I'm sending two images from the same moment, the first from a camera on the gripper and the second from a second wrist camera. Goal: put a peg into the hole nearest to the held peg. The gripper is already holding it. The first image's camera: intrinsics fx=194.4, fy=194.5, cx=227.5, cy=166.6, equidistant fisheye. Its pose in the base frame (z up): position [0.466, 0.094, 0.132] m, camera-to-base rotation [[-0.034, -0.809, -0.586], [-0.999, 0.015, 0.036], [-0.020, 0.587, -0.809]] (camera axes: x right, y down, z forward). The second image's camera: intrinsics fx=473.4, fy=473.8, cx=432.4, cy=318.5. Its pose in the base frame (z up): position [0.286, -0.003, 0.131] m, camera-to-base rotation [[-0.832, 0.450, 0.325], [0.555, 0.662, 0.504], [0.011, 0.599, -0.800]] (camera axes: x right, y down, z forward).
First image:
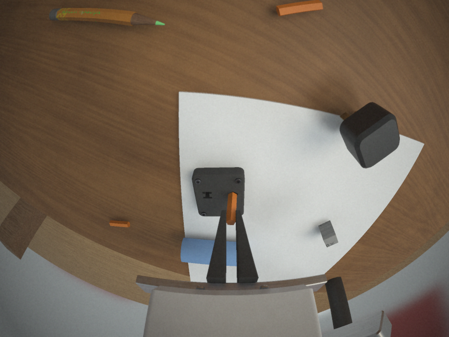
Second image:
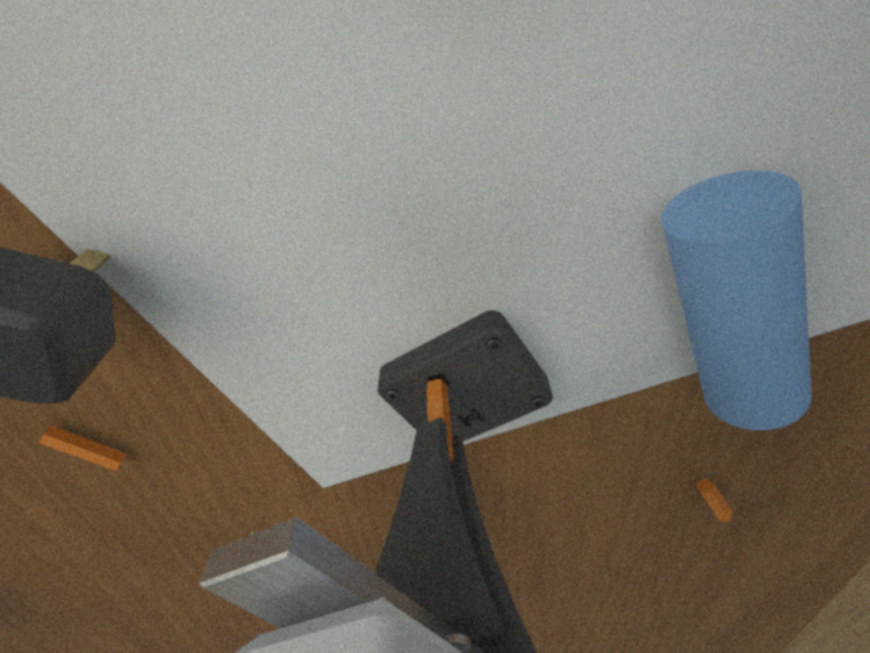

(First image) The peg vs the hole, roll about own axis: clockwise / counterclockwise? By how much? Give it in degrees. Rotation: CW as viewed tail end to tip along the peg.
Clockwise, 1.9°

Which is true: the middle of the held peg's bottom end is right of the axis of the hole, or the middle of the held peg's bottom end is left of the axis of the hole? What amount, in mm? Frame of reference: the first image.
Left, 0.3 mm
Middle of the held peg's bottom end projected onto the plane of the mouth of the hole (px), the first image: [232, 194]
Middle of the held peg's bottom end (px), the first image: [232, 195]
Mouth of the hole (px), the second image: [438, 382]
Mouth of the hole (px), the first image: [232, 195]
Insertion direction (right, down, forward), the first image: [0.02, -0.59, 0.81]
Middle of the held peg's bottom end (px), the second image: [436, 386]
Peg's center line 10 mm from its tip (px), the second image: [437, 408]
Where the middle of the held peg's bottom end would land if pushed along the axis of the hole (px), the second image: [436, 384]
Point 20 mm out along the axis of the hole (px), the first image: [232, 212]
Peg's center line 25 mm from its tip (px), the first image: [231, 217]
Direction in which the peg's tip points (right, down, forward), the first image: [0.06, -0.59, 0.81]
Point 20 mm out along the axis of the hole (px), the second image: [439, 426]

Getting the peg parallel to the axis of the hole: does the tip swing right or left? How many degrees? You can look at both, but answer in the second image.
Right, 1.4°
